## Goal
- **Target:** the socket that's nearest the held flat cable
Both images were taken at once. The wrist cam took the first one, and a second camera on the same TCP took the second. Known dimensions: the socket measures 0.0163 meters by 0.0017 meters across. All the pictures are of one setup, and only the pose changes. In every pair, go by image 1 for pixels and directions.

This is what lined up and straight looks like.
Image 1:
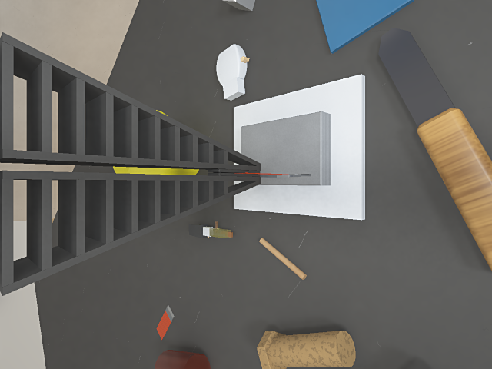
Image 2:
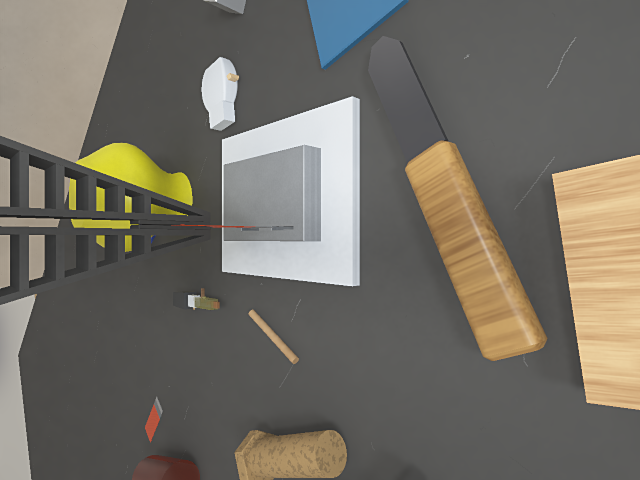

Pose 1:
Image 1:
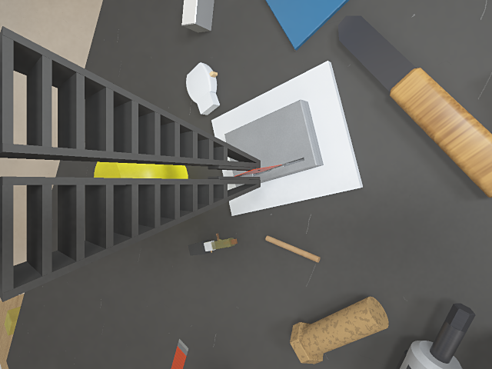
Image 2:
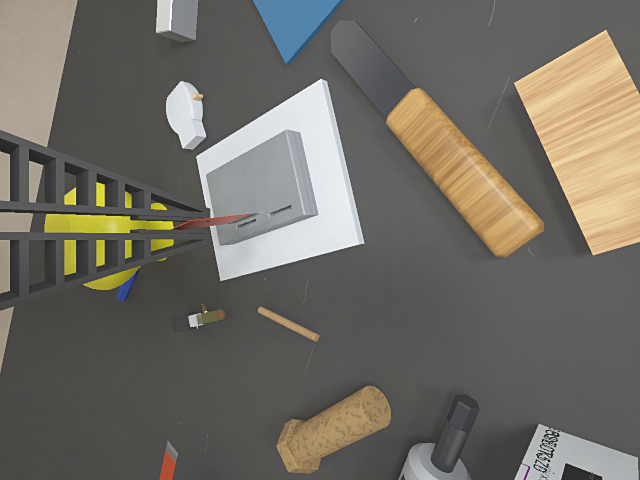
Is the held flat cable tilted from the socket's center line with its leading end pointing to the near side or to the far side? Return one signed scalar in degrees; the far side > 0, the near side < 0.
+7.2
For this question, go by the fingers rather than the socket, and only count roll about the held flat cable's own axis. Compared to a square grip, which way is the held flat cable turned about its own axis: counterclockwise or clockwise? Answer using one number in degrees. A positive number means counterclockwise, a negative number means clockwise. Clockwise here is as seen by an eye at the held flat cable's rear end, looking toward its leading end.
+15.6
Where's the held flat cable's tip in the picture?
(278, 167)
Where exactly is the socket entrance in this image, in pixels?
(293, 162)
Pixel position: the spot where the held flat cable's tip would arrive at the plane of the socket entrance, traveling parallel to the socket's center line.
(293, 166)
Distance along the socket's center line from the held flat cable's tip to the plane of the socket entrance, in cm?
1.88 cm

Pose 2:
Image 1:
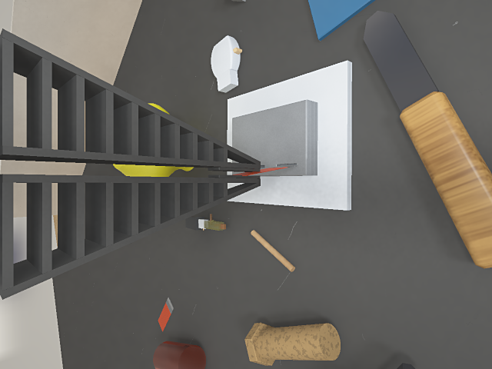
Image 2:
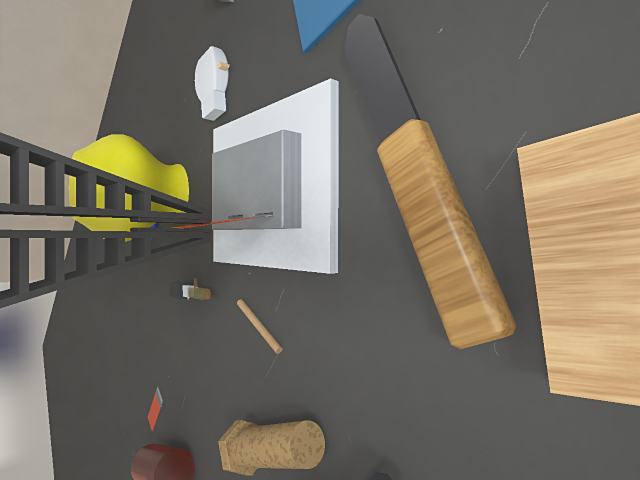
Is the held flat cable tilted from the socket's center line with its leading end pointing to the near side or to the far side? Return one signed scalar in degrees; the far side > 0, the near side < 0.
+5.1
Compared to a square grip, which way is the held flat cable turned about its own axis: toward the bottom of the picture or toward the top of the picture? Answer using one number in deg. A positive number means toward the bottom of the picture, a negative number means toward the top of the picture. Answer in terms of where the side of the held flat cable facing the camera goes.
-0.3
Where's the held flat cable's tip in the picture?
(287, 165)
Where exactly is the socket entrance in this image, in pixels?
(286, 165)
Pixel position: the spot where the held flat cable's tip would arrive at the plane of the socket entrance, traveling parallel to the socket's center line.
(290, 166)
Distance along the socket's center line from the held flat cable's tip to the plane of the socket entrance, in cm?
0.29 cm
